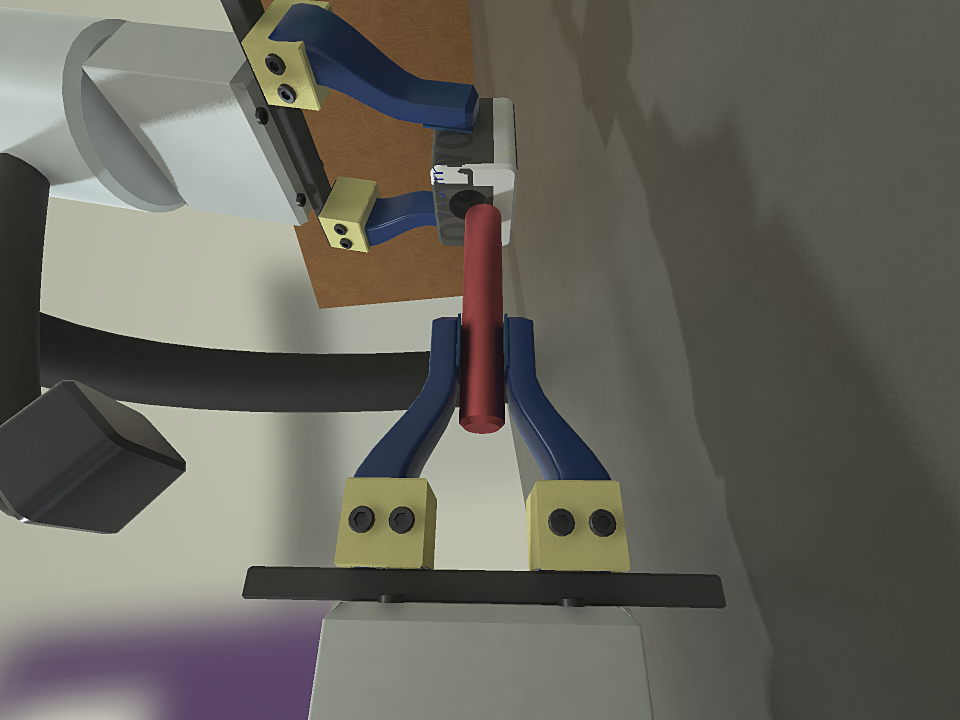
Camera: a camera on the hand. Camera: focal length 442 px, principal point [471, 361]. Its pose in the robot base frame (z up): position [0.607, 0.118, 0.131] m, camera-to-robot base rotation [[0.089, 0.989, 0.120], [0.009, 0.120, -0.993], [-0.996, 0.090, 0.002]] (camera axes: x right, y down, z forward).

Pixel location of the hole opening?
[468, 205]

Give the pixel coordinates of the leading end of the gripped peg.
[483, 214]

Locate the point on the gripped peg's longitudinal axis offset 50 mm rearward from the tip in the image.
[482, 350]

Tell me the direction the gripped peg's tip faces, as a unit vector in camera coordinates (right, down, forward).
[0.02, -0.89, 0.45]

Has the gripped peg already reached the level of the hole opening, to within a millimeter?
Yes

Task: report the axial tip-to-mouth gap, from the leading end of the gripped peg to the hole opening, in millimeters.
0 mm

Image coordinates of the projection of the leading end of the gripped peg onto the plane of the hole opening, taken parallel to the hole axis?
[483, 214]

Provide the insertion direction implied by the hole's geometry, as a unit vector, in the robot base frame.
[-0.83, -0.55, -0.09]

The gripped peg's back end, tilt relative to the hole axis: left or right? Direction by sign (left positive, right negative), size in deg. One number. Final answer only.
0.5

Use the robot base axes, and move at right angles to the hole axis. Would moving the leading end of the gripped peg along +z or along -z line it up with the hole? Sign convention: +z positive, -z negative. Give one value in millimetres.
4

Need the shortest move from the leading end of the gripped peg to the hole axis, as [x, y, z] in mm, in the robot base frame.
[-2.4, 2.8, 4.4]

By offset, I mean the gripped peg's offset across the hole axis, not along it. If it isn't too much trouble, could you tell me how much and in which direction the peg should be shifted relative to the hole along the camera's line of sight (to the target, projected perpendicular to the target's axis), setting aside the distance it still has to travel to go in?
4 mm toward the camera

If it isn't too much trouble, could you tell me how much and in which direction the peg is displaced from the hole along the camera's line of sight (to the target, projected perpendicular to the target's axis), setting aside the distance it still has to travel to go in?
4 mm away from the camera

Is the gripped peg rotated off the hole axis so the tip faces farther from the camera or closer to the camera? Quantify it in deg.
Farther, 0.3°
